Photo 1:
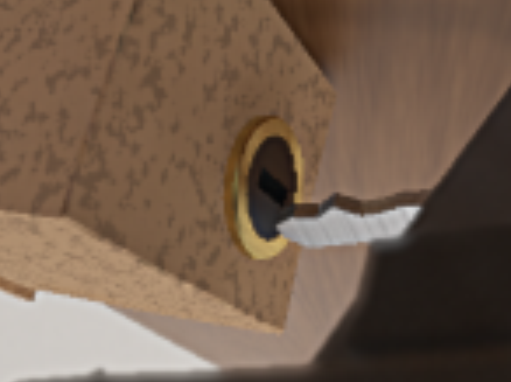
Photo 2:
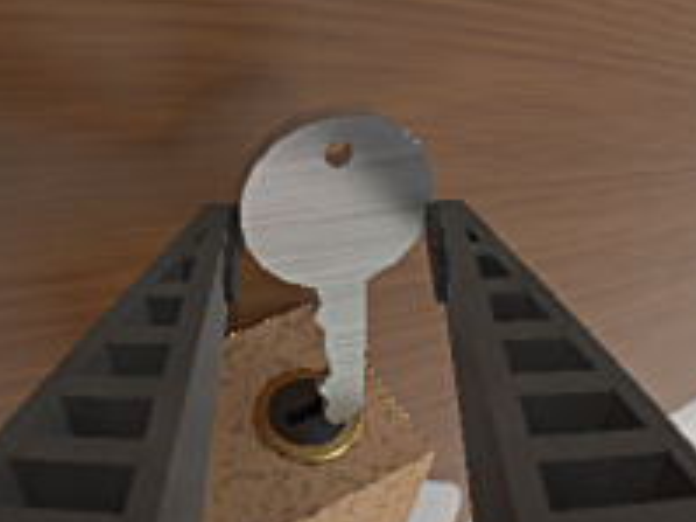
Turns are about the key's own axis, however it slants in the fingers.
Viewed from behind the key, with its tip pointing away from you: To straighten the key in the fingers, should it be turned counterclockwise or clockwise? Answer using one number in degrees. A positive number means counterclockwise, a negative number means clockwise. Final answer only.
-14
